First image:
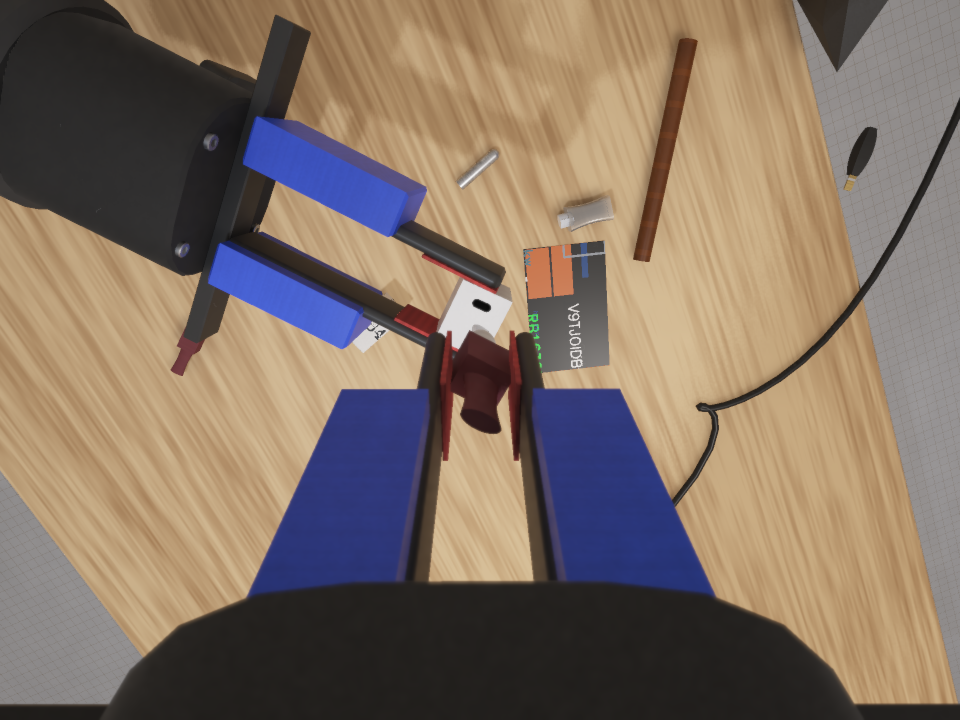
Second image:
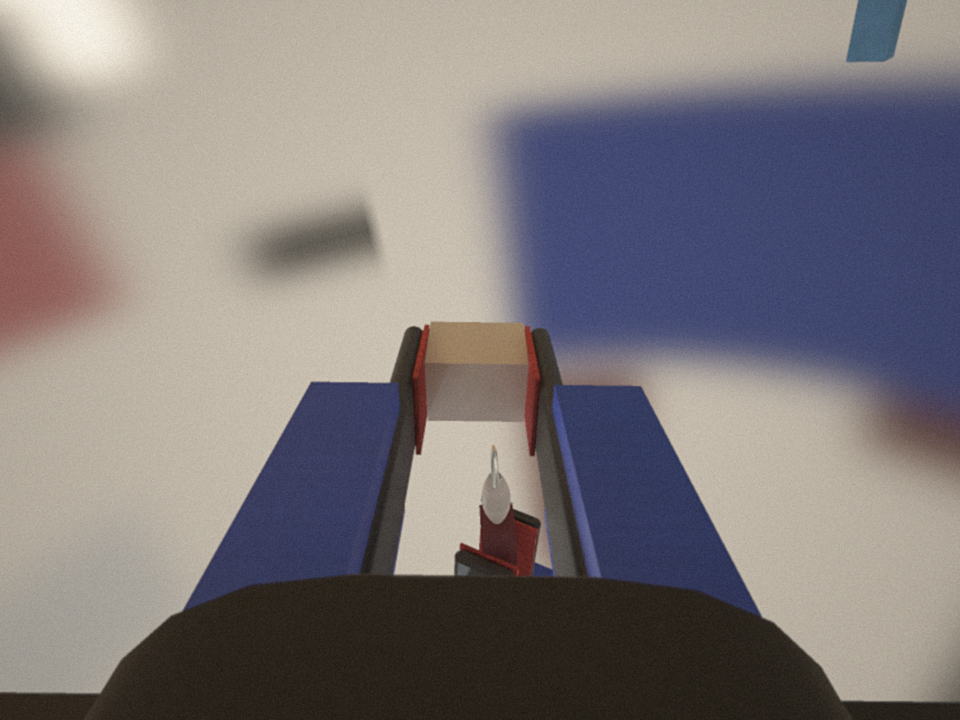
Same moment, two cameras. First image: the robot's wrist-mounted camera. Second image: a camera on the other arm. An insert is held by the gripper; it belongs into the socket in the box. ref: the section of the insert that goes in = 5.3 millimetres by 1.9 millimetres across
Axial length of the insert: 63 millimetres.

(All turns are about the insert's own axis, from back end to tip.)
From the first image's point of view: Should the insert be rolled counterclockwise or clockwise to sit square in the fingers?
Counterclockwise
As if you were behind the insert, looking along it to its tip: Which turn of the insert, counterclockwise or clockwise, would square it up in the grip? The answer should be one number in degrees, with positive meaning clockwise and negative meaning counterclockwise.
-28
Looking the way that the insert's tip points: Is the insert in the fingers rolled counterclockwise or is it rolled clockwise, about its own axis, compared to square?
Clockwise
